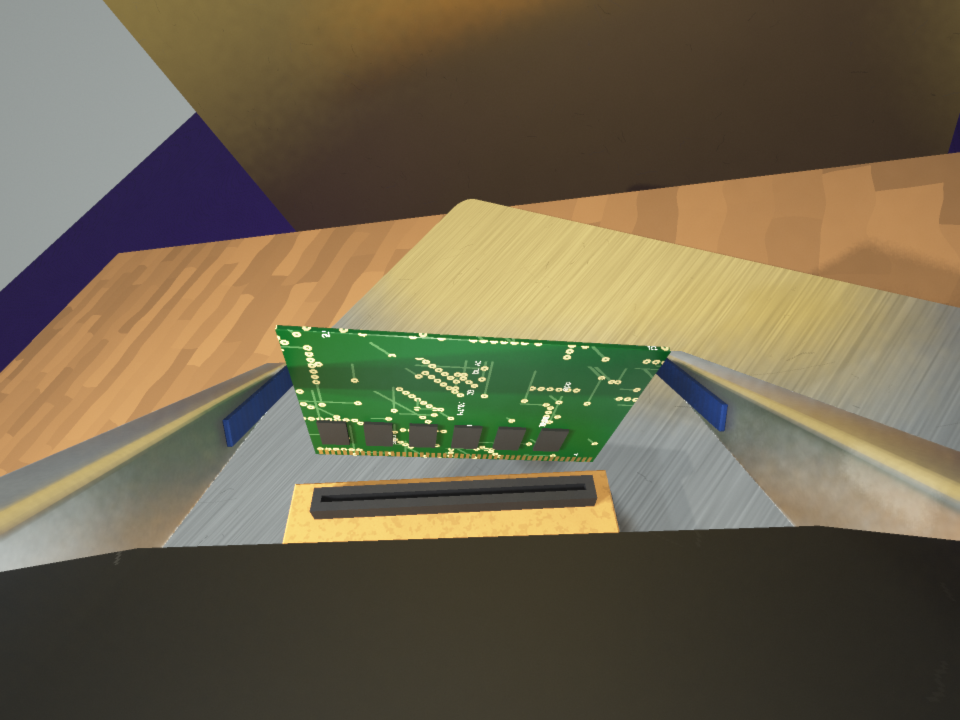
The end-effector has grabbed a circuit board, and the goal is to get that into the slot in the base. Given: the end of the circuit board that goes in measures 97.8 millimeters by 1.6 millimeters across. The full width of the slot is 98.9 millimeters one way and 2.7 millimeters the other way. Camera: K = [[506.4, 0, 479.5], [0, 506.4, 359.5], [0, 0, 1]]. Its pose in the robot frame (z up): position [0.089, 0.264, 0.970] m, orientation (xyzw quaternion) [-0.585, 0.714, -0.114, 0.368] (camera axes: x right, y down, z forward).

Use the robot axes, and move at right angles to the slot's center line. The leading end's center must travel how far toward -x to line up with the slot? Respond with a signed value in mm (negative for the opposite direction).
5.0

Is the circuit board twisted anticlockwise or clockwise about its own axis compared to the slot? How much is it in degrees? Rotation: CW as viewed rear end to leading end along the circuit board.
Clockwise, 1°

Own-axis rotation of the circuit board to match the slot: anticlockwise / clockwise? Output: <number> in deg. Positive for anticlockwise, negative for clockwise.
1

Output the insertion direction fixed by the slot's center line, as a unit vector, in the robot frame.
[0.00, 0.38, -0.92]

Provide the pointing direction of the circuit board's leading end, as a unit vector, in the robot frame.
[0.10, 0.49, -0.86]

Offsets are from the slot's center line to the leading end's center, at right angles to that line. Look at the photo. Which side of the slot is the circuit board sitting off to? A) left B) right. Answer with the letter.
B

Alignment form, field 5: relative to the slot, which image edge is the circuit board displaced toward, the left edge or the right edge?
Right edge

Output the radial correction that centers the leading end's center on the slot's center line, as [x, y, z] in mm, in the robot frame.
[-5.0, 2.2, 0.9]

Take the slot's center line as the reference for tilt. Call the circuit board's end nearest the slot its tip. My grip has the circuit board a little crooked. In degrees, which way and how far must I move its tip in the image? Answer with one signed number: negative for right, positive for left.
-7°

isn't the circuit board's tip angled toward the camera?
no

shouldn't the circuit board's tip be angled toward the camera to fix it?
yes

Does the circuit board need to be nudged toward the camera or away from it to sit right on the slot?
Toward it

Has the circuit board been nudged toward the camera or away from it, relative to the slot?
Away from it
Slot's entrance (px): (454, 492)
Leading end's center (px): (458, 456)
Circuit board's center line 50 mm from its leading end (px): (473, 378)
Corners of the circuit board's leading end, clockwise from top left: (324, 450), (584, 458), (585, 462), (323, 454)
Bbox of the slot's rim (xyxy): [324, 483, 582, 502]
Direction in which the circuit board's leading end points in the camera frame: [-0.12, 0.58, 0.80]
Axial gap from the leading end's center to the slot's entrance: 17.5 mm
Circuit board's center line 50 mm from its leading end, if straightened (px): (450, 364)
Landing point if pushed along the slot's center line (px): (460, 480)
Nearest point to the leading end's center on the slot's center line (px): (451, 469)
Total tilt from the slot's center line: 9°
